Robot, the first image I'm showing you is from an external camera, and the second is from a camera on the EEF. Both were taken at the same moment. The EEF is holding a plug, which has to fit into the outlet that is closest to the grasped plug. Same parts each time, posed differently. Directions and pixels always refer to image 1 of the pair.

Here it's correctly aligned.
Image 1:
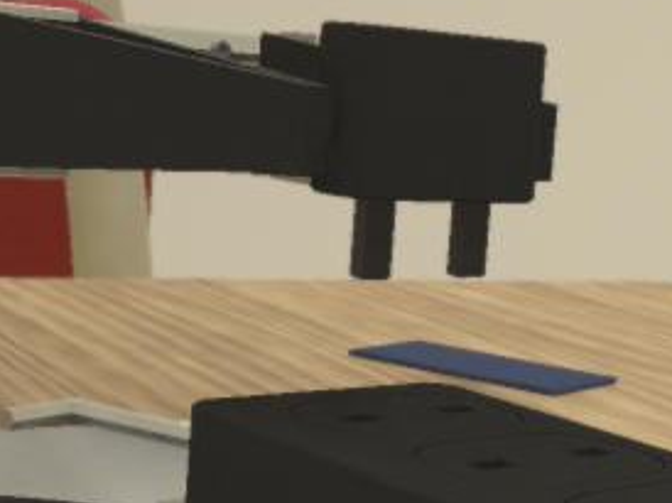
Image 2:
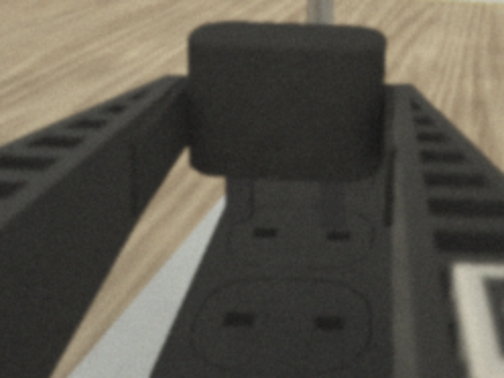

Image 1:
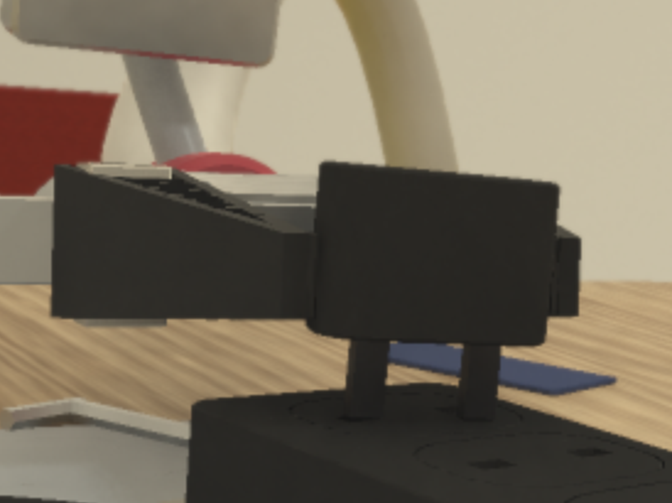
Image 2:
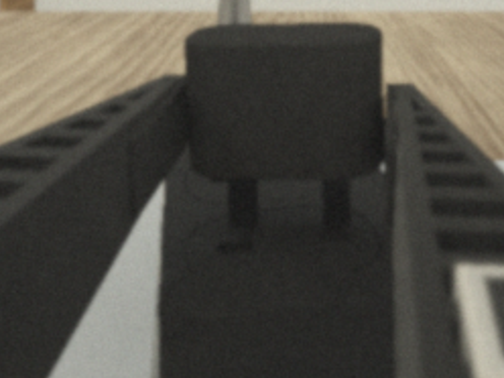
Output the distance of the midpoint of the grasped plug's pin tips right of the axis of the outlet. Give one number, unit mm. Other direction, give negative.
2.2
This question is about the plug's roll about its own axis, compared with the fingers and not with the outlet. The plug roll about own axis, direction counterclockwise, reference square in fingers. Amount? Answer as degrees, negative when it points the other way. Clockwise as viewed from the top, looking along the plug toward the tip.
0
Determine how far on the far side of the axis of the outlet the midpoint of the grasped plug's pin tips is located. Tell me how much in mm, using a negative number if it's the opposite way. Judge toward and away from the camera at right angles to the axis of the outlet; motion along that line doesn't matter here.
-7.3
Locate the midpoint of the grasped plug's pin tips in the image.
(420,419)
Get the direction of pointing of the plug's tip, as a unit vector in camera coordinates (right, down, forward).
[-0.10, 0.99, 0.04]

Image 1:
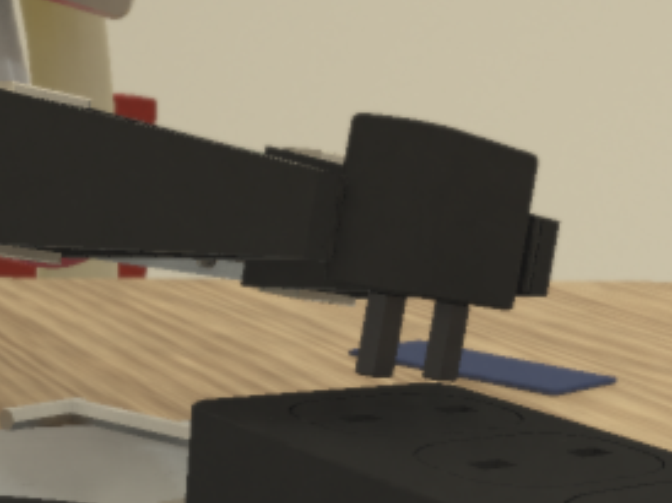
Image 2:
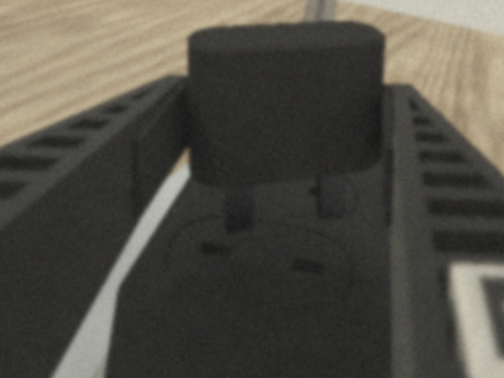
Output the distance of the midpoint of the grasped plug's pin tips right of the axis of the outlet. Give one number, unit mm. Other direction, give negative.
-0.7
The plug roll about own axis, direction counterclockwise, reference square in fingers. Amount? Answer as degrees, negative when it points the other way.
20
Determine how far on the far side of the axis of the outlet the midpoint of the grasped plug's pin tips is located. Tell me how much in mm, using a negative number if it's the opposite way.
-5.4
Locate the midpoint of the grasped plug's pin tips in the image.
(407,378)
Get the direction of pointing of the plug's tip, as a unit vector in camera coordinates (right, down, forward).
[-0.16, 0.99, -0.05]
